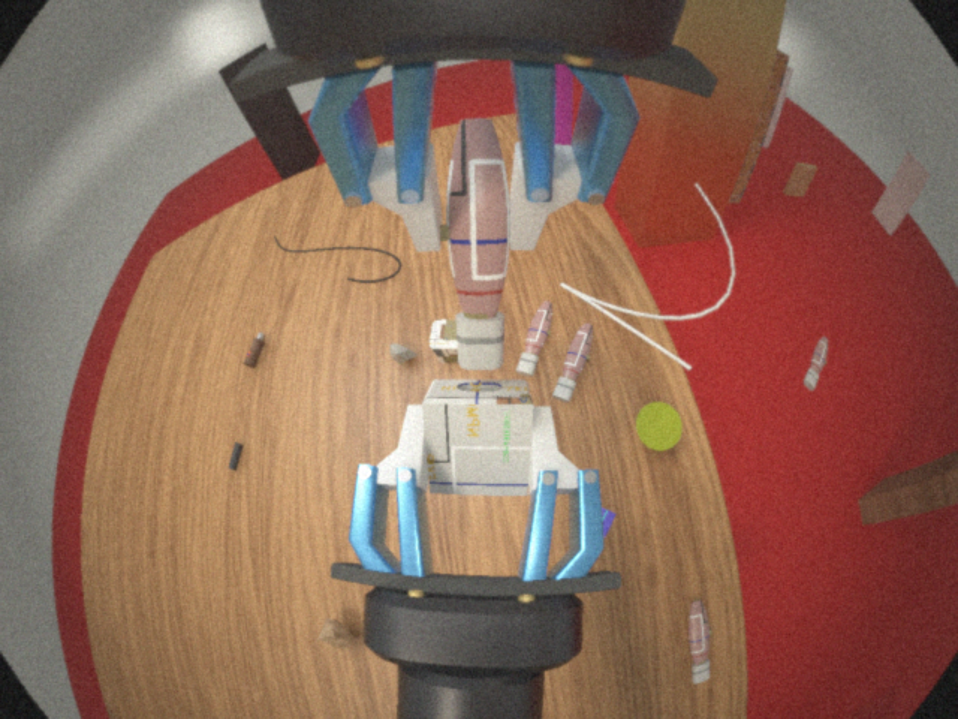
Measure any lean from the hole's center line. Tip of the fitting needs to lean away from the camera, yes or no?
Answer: No
